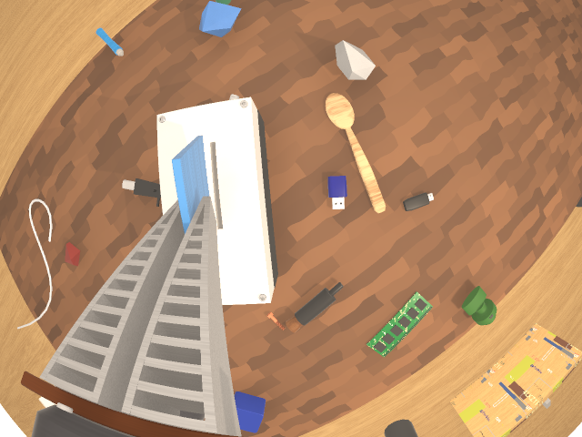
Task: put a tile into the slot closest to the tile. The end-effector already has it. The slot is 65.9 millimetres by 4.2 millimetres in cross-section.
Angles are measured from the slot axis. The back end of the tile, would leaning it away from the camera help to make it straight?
Yes
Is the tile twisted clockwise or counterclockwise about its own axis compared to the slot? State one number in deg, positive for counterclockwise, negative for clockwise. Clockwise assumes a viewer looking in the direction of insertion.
-2
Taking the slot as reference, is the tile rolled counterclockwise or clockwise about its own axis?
Clockwise
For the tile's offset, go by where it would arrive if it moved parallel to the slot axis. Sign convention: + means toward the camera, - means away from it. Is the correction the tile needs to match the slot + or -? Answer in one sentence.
The correction is +.
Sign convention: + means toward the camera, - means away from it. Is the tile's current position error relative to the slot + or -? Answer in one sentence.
The error is -.
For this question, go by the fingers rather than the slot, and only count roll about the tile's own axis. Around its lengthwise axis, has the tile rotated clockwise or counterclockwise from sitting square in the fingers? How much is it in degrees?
Counterclockwise, 1°
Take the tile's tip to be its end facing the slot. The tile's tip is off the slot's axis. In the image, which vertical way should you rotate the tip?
Down
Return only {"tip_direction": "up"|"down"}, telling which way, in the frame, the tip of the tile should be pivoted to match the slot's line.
{"tip_direction": "down"}
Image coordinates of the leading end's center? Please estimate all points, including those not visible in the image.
(205, 181)
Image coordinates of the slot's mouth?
(215, 185)
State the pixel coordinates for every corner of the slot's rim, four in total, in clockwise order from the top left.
(210, 142), (215, 141), (223, 228), (217, 229)
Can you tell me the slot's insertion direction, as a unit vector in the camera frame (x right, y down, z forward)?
[0.02, -0.10, 1.00]
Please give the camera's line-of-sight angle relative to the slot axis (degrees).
17°
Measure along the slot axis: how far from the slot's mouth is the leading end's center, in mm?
Unclear at this size: roughly 0 to 16 mm. A closer look would help.
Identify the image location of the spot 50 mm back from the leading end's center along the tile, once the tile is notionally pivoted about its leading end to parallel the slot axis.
(174, 177)
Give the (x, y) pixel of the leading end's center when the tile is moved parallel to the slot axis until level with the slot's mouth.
(210, 181)
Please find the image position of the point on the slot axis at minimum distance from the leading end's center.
(211, 184)
